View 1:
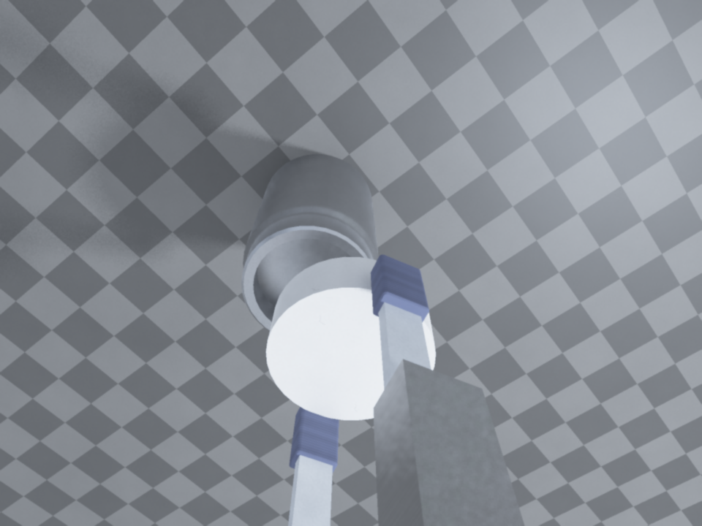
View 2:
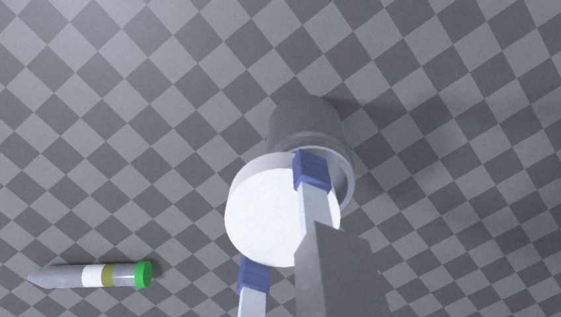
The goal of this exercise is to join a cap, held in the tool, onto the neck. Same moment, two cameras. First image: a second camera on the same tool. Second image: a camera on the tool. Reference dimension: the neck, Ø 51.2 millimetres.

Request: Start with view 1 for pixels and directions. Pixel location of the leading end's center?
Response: (351, 323)
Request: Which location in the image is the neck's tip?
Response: (308, 289)
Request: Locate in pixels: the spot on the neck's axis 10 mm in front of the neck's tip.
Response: (307, 302)
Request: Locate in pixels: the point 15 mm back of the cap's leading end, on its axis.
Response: (350, 350)
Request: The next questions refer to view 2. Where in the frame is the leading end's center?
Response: (281, 200)
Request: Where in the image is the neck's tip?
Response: (310, 187)
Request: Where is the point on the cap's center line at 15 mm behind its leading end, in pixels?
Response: (282, 216)
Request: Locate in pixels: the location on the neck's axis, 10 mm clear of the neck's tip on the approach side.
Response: (311, 197)
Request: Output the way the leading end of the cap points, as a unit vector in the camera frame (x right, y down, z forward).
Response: [-0.01, -0.40, 0.91]
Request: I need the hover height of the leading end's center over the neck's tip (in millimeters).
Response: 18.9 mm
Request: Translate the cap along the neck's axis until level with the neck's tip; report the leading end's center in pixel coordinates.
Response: (282, 181)
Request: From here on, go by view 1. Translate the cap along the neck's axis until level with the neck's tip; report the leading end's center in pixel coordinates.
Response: (351, 296)
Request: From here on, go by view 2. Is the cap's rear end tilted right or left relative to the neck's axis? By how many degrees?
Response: Right, 1°
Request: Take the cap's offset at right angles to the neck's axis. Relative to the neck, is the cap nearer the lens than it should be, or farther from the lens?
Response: Nearer
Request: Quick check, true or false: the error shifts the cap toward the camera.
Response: True
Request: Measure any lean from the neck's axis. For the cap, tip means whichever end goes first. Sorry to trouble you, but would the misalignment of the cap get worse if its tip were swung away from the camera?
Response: Yes
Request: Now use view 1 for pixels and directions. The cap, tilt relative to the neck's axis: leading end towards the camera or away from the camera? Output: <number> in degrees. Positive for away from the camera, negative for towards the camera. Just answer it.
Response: -3
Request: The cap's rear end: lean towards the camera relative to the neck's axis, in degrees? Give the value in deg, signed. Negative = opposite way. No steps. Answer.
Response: -3
